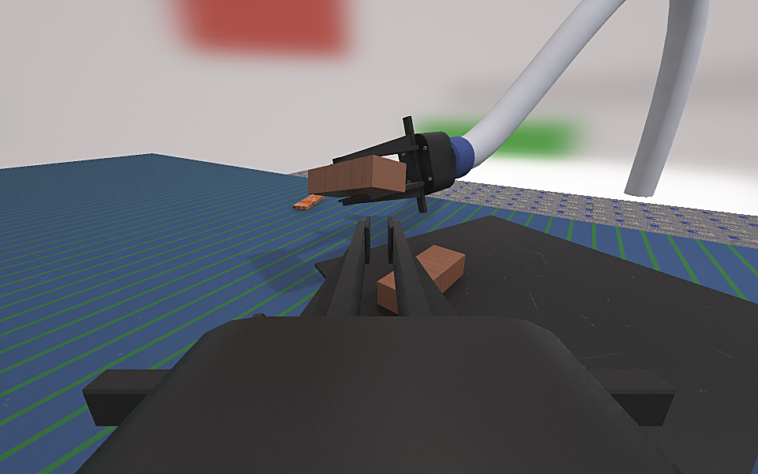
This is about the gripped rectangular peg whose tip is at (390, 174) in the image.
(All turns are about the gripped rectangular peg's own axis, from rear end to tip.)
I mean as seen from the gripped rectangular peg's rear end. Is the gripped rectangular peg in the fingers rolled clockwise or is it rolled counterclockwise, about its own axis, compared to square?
counterclockwise
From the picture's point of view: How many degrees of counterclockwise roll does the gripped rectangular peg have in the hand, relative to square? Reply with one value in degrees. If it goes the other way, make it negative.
-17
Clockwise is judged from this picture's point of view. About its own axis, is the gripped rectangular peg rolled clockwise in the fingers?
yes
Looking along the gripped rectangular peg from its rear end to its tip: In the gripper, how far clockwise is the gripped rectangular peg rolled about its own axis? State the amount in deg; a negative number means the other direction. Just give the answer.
-17
